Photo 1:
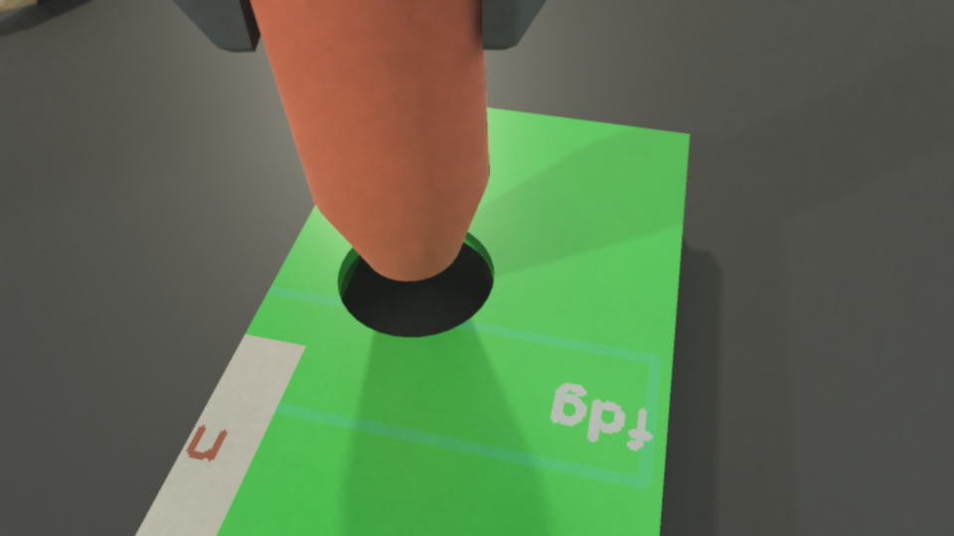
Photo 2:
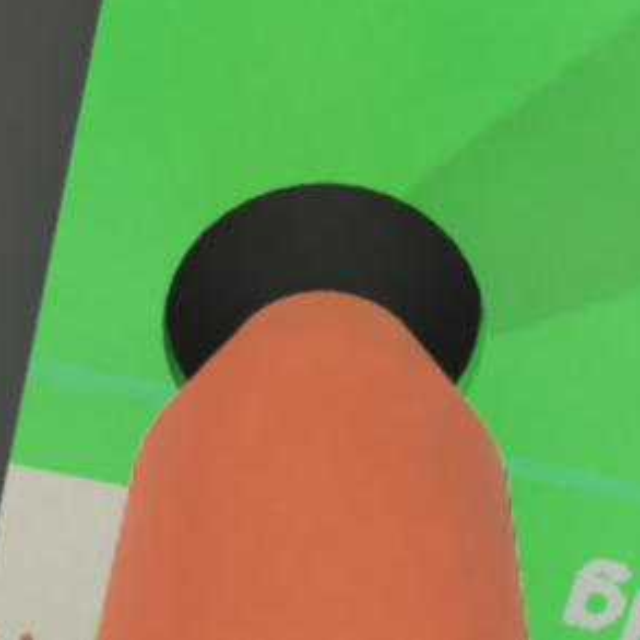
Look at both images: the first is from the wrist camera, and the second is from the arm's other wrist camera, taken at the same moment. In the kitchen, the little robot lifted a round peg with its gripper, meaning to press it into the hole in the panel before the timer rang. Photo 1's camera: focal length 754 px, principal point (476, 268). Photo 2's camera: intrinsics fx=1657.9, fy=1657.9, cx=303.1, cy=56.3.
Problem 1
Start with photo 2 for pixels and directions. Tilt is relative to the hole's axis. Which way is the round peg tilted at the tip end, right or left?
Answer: Right
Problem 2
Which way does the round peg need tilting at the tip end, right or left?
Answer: Left
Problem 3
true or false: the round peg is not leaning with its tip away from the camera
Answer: true
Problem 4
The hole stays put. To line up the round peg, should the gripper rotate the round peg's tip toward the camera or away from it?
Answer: Rotate the tip 3° away from the camera.
